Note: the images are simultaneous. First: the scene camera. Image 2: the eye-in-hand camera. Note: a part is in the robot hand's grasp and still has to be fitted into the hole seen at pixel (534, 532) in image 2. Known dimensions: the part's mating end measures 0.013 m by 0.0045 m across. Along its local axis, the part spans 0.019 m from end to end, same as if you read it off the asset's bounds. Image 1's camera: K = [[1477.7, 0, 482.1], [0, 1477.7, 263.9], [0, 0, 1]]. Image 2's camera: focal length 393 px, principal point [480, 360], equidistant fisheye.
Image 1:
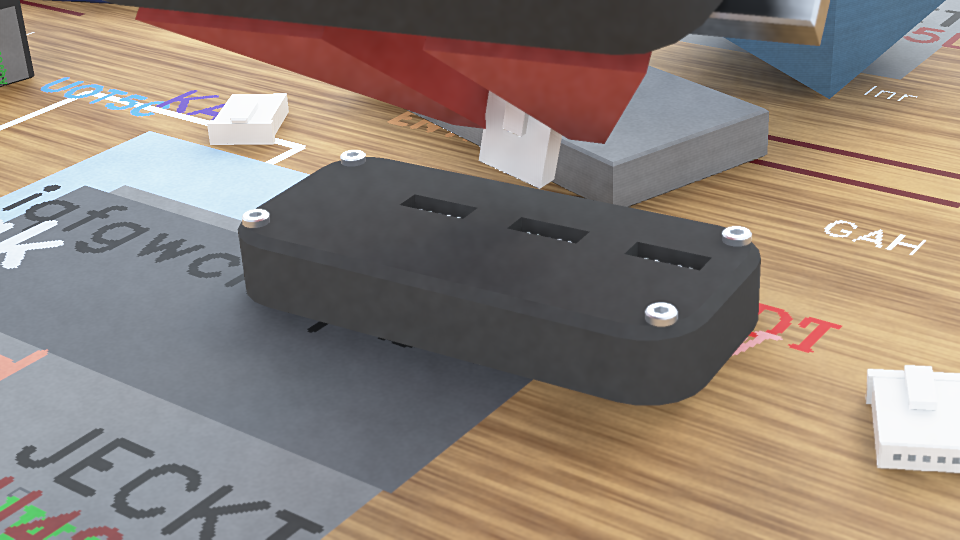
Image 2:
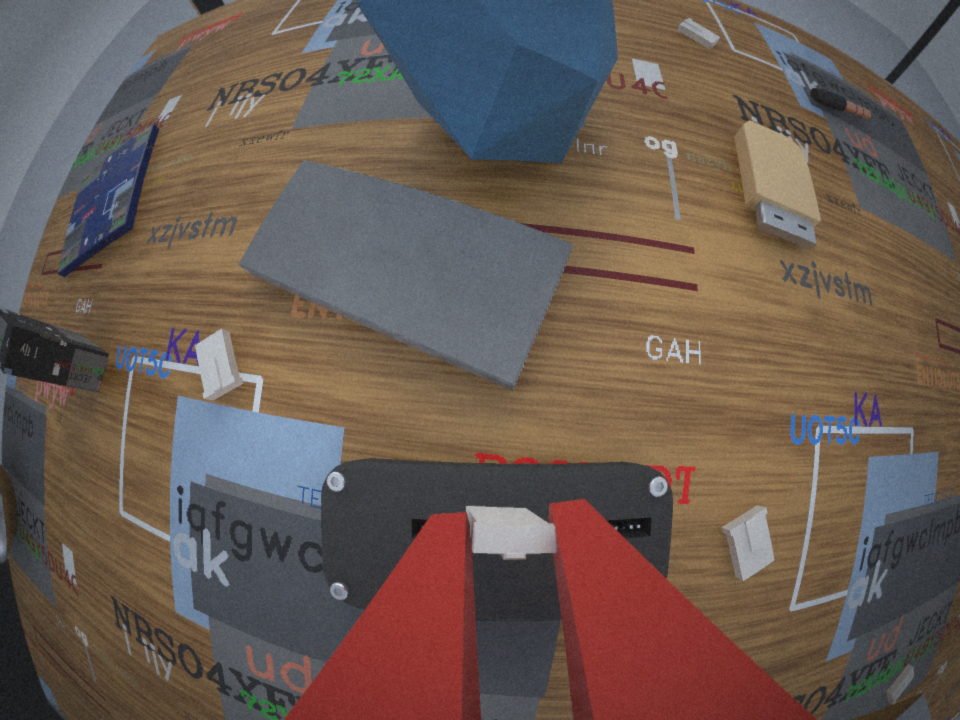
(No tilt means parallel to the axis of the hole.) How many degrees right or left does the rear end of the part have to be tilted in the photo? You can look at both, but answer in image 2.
12° left.
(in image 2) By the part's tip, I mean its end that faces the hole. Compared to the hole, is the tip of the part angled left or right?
Left.
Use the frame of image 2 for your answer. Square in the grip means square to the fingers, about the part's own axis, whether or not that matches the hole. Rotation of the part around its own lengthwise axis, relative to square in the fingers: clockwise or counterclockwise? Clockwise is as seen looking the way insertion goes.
clockwise
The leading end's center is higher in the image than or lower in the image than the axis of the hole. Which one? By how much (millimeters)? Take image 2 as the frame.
higher, 5.6 mm
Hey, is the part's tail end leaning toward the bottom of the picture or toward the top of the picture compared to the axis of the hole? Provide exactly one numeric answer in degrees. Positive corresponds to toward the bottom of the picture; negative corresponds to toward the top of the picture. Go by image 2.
0
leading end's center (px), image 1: [516, 171]
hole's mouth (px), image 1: [548, 230]
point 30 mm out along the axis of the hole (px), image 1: [542, 63]
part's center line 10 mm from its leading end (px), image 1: [524, 120]
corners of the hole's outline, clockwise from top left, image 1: [506, 228], [521, 217], [590, 231], [576, 243]
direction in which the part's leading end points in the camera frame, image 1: [-0.13, 0.83, 0.54]
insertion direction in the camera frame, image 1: [0.05, 0.89, 0.46]
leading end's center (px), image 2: [495, 516]
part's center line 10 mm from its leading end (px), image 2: [505, 527]
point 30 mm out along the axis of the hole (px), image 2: [549, 577]
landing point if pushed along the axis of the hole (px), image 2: [495, 510]
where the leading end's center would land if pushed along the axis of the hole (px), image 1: [517, 207]
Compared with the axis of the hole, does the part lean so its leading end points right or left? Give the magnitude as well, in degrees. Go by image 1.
left, 10°
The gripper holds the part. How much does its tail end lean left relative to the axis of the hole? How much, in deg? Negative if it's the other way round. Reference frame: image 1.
-10
